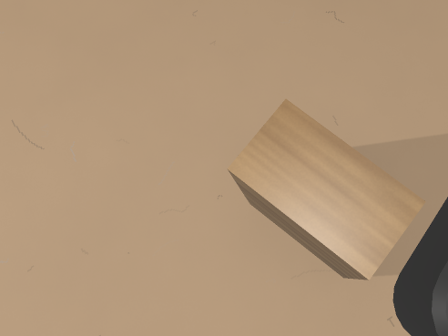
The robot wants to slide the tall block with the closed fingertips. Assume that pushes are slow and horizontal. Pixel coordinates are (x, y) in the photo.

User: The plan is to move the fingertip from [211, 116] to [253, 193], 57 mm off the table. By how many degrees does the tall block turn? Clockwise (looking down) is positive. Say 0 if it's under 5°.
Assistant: -10
